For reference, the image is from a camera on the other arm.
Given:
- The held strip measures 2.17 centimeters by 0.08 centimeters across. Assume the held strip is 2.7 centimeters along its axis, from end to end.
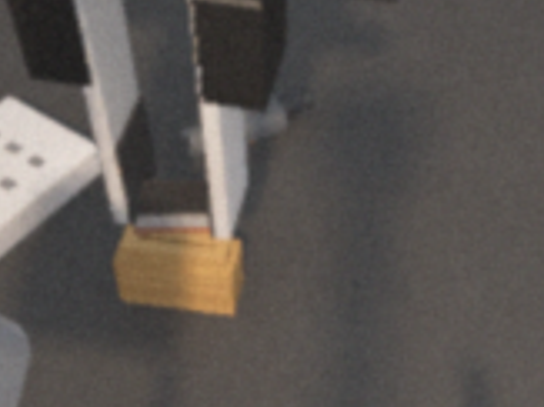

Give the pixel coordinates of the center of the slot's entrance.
(176, 240)
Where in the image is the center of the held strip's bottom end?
(172, 232)
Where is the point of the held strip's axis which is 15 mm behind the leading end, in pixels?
(179, 205)
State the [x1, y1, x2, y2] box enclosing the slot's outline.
[137, 233, 215, 247]
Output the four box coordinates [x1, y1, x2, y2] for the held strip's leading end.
[132, 231, 210, 234]
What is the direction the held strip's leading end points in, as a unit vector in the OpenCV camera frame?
[-0.29, 0.56, 0.78]
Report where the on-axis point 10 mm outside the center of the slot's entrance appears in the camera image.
(173, 218)
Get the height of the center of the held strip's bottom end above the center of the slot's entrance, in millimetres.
6.5 mm
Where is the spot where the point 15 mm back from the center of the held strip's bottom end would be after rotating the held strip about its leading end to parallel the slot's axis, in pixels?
(167, 197)
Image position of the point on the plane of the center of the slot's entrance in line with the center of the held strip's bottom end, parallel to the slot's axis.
(174, 247)
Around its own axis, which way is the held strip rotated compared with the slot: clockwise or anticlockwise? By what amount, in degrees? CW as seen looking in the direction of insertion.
anticlockwise, 18.4°
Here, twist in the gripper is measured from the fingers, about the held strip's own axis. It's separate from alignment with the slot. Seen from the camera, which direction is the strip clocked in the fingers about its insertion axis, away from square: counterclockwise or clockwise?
counterclockwise
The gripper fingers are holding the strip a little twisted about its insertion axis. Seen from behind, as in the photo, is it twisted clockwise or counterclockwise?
Counterclockwise
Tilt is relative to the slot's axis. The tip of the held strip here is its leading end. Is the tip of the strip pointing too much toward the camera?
No
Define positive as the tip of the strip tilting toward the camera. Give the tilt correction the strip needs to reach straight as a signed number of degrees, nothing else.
11.6
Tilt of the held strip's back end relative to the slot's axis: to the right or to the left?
right
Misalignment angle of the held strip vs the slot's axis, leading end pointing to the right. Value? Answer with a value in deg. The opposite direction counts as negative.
-11.3
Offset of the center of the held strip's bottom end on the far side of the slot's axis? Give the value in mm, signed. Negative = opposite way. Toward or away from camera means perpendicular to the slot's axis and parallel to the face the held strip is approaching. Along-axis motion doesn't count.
-2.2
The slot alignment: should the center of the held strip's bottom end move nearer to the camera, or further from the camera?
further
